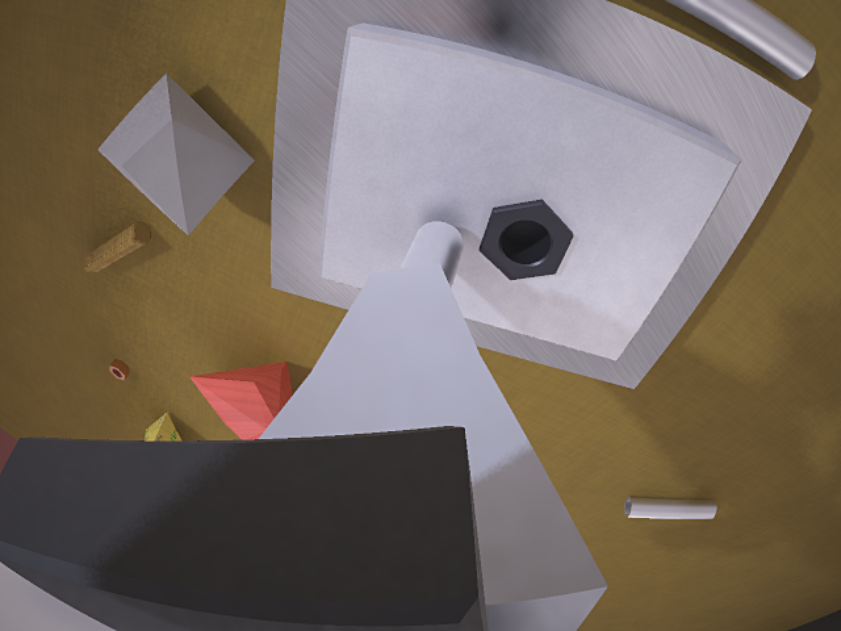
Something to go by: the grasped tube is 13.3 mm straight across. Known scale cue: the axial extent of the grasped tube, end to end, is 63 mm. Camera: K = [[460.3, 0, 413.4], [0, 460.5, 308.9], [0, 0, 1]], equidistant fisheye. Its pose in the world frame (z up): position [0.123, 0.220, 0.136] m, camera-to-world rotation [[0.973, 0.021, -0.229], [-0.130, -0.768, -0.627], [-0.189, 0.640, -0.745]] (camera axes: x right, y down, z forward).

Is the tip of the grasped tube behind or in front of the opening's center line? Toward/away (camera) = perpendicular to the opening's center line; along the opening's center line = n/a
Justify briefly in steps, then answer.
Tip at (439, 242), opening at (525, 244)
Gap along the axis ≈ 2.5 mm
Pushed straight in, it lands at (440, 238)
Its miss has a component of 5.2 px away from the viewer
Scale that way ≈ 3.13 px/mm
Offset = 5.2 / 3.13 = 1.7 mm
Answer: behind
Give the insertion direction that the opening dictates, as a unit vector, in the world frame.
[0.00, 0.00, -1.00]
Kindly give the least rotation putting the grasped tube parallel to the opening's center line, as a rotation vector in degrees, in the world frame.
[0, 3, 0]
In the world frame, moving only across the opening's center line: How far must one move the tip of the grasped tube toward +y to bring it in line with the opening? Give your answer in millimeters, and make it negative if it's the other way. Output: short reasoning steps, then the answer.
Move to the right ≈ 23.1 mm, along [0.99, -0.15, 0.00]
Move away from the viewer ≈ -1.7 mm, along [-0.15, -0.99, 0.00]
y: 23.1 × -0.15 + -1.7 × -0.99 = -1.8 mm
Answer: -1.8
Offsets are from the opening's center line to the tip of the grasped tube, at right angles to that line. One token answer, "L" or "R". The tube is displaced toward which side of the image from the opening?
L
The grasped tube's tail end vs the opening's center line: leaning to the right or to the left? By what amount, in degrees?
left, 3°
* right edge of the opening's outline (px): (550, 248)
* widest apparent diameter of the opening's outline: 51 px
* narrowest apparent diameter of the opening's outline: 43 px
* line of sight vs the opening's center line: 32°
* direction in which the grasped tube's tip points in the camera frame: [0.25, -0.64, 0.73]
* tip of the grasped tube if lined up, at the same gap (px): (525, 249)
